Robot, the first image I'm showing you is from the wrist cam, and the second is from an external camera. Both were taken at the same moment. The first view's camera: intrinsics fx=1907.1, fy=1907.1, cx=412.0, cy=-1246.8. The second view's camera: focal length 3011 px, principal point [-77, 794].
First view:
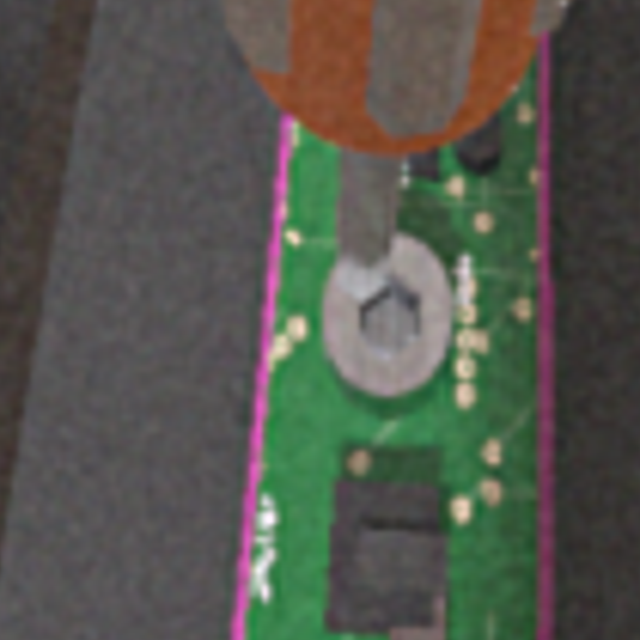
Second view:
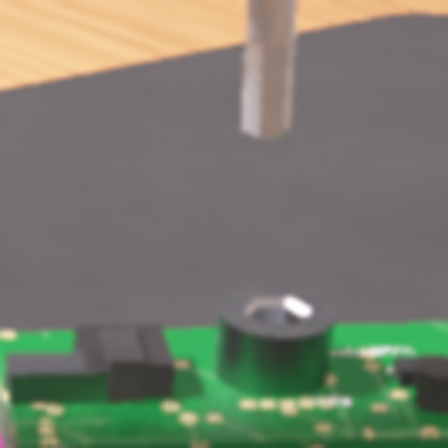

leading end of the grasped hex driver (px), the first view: [361, 267]
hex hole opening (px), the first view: [387, 311]
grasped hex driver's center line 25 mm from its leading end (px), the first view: [370, 169]
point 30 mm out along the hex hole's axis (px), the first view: [380, 181]
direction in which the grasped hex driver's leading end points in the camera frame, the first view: [-0.04, 0.79, 0.61]
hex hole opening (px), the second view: [277, 311]
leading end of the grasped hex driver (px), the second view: [265, 130]
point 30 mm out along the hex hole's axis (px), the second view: [304, 30]
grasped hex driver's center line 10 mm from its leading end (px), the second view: [270, 35]
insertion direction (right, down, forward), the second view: [-0.02, 0.82, 0.57]
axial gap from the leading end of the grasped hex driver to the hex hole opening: 19.1 mm
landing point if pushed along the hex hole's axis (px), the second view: [249, 304]
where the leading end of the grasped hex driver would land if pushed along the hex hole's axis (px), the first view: [367, 345]
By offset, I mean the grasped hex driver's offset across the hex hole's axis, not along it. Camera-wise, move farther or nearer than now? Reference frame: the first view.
Farther
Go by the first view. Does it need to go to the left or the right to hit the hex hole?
right
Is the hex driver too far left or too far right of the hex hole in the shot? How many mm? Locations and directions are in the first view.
Left, 2.0 mm
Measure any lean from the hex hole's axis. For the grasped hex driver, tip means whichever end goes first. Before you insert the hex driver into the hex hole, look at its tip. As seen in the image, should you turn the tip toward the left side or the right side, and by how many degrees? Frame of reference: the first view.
The right side, 3 degrees
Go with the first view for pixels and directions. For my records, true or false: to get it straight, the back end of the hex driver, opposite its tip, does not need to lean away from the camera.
False
